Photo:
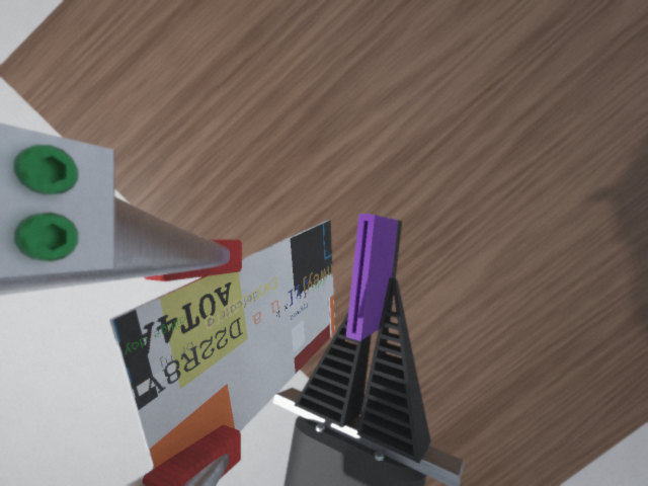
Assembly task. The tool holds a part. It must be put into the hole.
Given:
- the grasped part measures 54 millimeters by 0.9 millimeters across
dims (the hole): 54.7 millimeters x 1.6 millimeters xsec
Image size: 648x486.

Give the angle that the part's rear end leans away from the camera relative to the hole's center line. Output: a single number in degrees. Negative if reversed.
6
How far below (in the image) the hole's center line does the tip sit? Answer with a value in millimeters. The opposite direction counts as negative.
-1.4
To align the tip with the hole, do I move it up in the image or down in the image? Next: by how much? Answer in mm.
1.4 mm down
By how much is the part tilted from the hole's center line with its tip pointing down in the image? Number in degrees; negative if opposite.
-16
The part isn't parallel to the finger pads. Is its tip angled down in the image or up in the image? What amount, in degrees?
16° up
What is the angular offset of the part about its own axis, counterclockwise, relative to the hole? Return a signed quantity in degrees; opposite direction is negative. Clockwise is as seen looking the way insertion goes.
-1
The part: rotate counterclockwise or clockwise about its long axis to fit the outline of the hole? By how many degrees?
1° counterclockwise
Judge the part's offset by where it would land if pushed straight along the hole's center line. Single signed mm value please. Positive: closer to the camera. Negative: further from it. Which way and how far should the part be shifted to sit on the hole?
4.1
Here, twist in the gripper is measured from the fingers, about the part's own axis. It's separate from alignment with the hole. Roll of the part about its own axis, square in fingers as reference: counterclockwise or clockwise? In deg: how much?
7° clockwise
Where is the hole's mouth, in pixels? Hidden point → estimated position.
[360, 277]
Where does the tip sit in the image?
[332, 279]
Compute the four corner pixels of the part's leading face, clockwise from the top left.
[329, 222], [331, 222], [335, 330], [333, 329]
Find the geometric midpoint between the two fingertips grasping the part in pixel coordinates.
[230, 348]
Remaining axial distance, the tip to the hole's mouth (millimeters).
19.6 mm
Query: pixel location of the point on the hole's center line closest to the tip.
[341, 281]
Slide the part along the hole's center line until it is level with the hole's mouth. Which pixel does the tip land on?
[351, 275]
